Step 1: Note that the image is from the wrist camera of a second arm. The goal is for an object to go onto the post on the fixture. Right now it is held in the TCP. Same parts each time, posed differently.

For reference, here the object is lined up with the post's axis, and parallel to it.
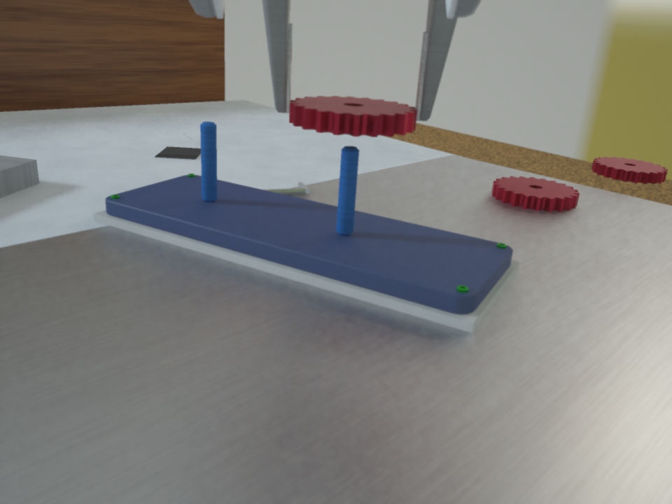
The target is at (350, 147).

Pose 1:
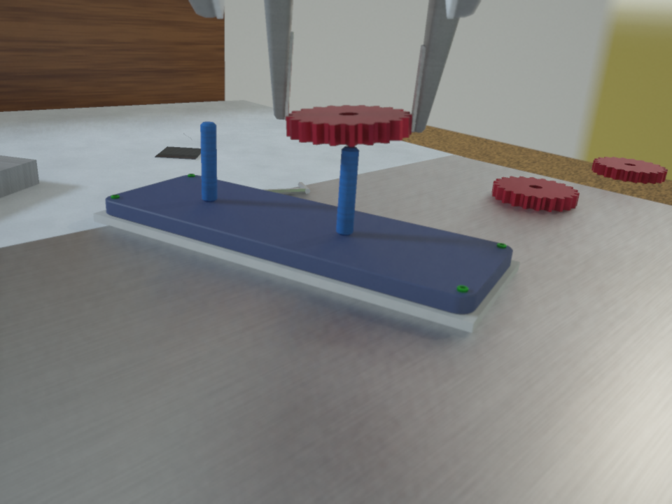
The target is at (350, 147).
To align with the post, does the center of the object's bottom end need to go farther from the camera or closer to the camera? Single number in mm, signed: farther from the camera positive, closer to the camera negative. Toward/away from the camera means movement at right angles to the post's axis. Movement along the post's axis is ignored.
-1
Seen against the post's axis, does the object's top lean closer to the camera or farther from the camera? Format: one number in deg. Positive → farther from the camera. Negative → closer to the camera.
0
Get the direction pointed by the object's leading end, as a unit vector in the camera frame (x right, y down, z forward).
[0.01, 0.93, 0.37]

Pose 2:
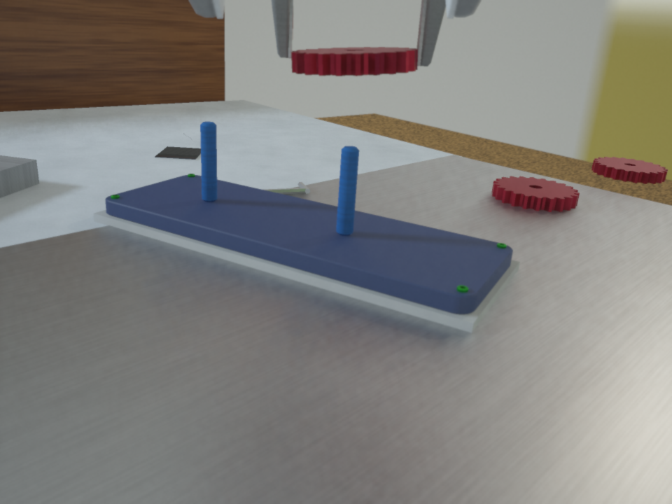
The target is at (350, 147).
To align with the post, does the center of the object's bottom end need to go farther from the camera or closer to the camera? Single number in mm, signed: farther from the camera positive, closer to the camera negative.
-11
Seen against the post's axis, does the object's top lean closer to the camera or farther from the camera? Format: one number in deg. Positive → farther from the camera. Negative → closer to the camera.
0
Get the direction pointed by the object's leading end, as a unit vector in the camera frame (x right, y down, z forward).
[0.02, 0.93, 0.36]

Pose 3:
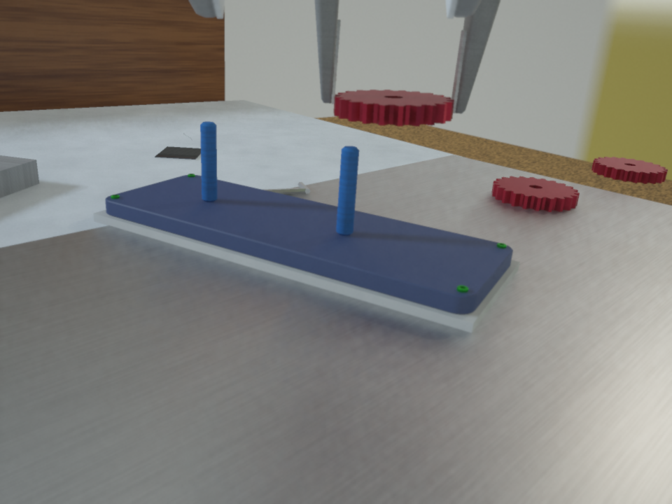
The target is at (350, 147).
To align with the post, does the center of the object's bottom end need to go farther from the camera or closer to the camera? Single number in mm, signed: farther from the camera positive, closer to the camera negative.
-20
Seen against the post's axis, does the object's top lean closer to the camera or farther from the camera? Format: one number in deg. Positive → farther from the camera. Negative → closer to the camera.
0
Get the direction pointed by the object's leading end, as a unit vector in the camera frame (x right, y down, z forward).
[-0.03, 0.93, 0.37]

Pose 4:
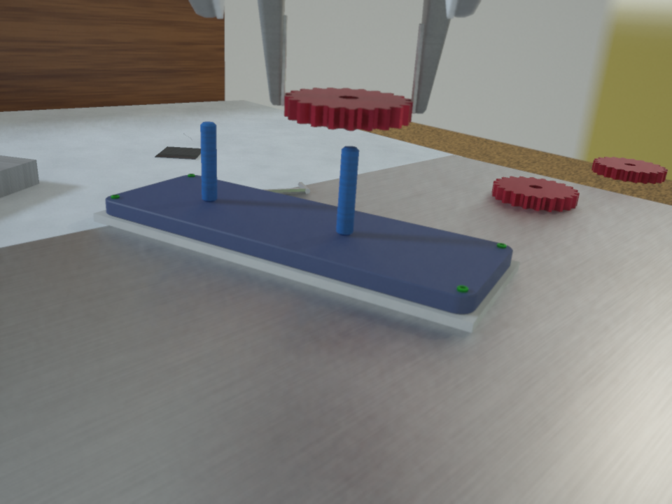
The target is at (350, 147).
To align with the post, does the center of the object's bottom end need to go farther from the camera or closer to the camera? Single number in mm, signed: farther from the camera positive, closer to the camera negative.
1
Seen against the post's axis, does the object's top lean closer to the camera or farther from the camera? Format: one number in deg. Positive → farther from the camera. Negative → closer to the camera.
-2
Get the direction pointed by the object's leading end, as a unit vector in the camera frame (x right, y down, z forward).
[-0.05, 0.92, 0.39]

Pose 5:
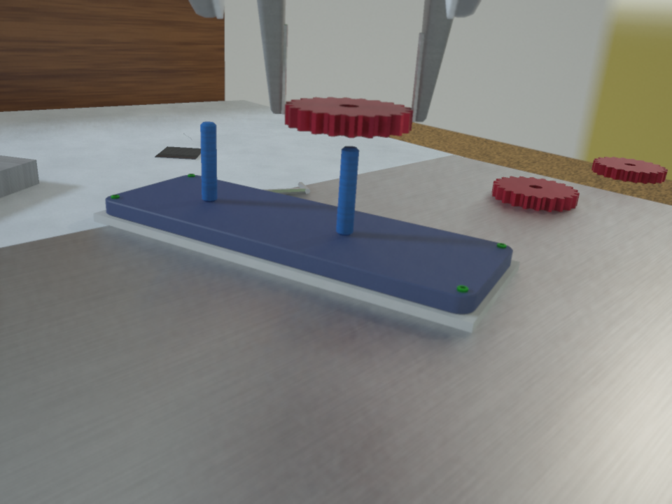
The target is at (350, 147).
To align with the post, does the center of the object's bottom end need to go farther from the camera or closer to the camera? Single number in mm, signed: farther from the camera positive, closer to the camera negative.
1
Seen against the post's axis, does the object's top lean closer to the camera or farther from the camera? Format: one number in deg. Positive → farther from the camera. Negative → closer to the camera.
0
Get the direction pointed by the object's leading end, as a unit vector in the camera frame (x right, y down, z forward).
[-0.05, 0.93, 0.36]

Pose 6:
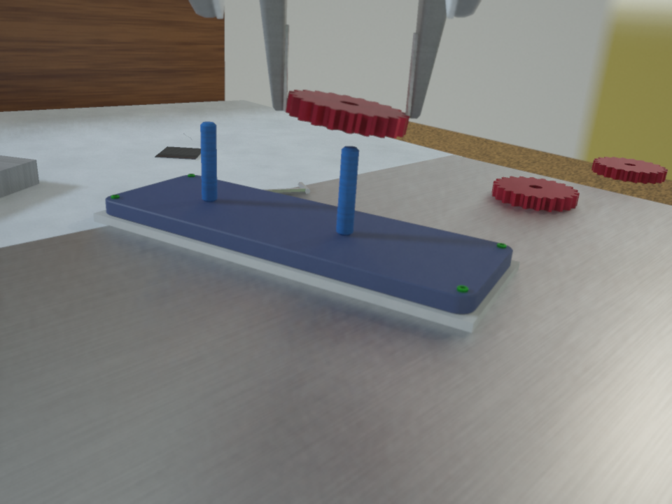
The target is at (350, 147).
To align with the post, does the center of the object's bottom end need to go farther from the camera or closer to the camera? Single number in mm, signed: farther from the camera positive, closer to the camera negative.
-9
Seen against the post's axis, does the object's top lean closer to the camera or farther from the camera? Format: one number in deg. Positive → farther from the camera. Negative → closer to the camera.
0
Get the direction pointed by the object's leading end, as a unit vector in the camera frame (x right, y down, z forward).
[-0.19, 0.91, 0.36]

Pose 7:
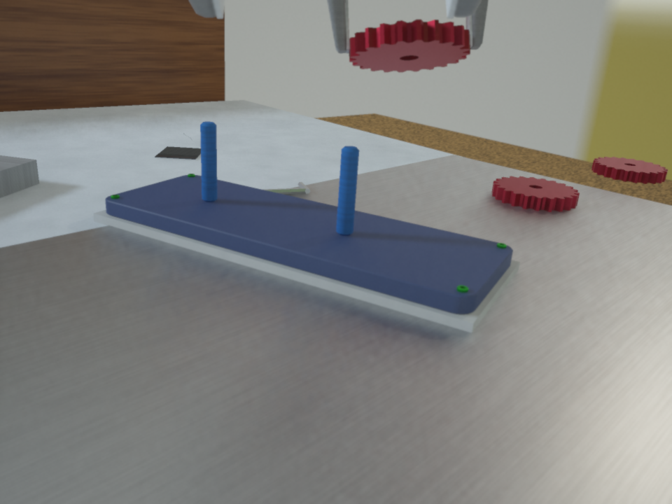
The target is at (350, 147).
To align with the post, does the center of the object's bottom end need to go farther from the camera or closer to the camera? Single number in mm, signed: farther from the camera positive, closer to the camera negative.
-26
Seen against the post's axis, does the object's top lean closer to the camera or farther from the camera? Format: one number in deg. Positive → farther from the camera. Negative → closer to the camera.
18
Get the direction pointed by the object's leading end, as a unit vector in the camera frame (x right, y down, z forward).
[0.03, 1.00, 0.05]
